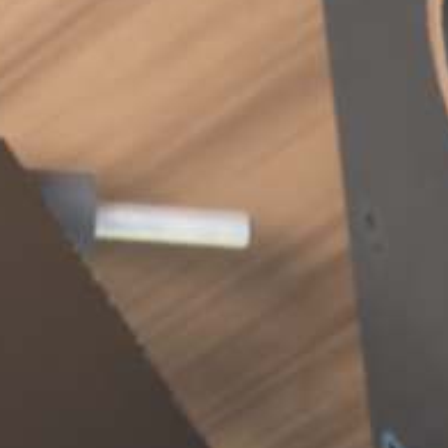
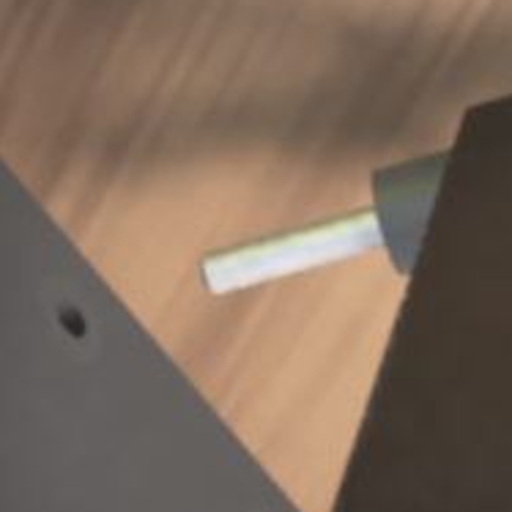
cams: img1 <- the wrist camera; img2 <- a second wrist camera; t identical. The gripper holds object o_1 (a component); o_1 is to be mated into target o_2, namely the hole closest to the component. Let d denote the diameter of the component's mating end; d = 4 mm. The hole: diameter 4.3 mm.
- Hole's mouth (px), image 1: [373, 233]
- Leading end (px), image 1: [249, 230]
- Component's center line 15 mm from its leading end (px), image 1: [114, 220]
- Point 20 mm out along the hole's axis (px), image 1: [194, 267]
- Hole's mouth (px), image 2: [70, 317]
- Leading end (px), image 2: [205, 274]
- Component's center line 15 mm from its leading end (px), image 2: [357, 231]
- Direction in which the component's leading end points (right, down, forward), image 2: [-0.95, 0.28, 0.10]
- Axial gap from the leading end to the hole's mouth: 13.5 mm
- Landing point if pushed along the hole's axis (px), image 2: [92, 344]
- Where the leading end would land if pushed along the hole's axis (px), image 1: [371, 206]

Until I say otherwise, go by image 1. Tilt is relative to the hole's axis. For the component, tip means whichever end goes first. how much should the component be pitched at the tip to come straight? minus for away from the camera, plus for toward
+9°

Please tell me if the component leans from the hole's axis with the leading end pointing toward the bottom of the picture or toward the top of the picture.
Down

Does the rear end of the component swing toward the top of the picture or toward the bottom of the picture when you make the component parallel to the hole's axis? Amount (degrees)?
14° down

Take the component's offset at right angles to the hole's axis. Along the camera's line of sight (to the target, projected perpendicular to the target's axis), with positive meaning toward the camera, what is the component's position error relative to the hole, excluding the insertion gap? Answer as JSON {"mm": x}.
{"mm": 1.9}

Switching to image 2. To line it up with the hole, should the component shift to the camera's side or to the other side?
the camera's side

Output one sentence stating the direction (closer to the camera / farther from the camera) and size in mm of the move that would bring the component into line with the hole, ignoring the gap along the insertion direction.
Move it 1.0 mm closer to the camera.
